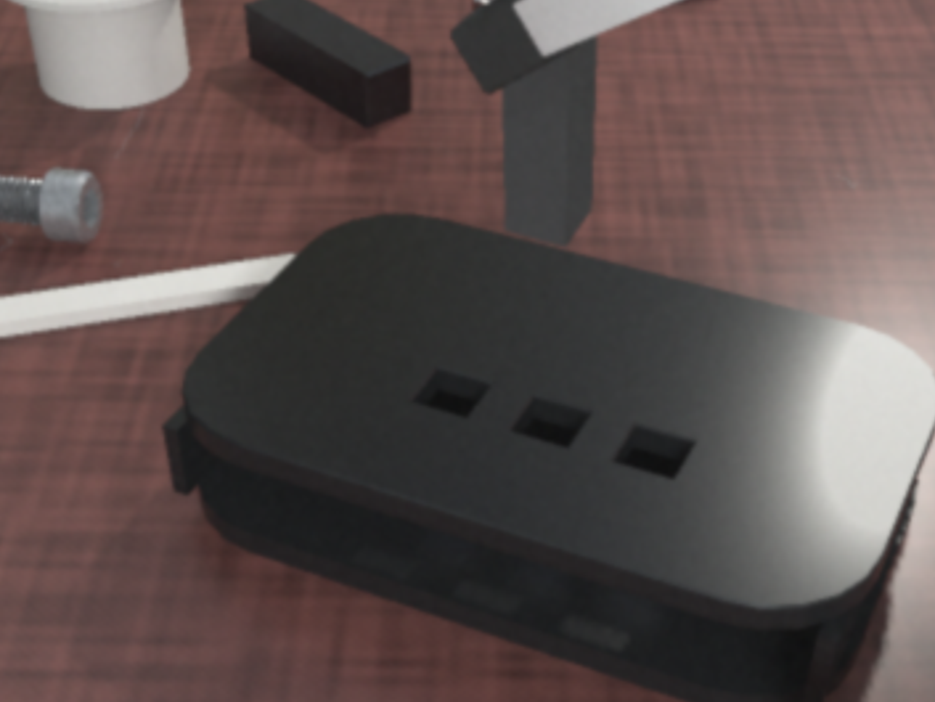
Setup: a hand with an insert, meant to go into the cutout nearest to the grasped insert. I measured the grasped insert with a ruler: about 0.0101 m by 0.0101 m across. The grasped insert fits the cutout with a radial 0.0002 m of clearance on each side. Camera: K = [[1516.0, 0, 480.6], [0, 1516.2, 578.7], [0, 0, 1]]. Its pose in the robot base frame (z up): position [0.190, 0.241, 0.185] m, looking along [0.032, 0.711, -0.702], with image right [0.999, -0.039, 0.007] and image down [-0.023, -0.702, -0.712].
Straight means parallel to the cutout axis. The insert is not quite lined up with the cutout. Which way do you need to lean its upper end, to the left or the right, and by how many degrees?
To the right, 2°

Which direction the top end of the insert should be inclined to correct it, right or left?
It should be inclined to the right.

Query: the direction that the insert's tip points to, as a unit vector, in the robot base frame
[0.04, 0.10, -0.99]

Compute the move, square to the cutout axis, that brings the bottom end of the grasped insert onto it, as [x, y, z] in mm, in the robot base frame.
[1.5, -3.2, 0.0]

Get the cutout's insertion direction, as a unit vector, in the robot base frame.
[0.00, 0.00, -1.00]

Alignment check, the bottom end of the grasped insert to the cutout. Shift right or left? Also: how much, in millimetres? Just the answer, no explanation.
Right, 1.8 mm

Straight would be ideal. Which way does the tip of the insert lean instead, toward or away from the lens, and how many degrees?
Away from the lens, 6°

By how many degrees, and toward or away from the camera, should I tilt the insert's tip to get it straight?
6 degrees, toward the camera.

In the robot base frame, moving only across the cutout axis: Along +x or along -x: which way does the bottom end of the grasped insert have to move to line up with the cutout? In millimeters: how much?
+x, 1.5 mm

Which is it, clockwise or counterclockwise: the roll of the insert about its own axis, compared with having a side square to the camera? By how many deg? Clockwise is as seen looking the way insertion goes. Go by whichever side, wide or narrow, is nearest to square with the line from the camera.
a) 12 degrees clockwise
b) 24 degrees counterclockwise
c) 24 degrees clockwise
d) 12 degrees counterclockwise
c

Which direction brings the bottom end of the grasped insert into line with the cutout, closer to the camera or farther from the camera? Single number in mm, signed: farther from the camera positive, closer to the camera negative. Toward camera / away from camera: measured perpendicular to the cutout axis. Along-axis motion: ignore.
-3.0

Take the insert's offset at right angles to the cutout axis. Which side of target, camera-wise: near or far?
Far.

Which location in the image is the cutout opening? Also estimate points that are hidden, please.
(550, 420)

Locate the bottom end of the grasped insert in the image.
(548, 220)

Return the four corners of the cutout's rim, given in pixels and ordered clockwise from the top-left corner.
(534, 394), (591, 411), (567, 446), (509, 429)

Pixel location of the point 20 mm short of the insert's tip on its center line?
(549, 104)

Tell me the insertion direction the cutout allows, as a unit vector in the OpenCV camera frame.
[-0.01, 0.71, 0.70]

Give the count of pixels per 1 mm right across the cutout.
6.0

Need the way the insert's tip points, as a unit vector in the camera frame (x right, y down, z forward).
[0.03, 0.64, 0.77]

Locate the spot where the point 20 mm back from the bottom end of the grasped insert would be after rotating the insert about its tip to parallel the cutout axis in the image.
(554, 97)

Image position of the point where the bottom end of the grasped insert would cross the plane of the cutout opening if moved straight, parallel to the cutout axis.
(540, 408)

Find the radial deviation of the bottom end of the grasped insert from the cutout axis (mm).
3.5 mm
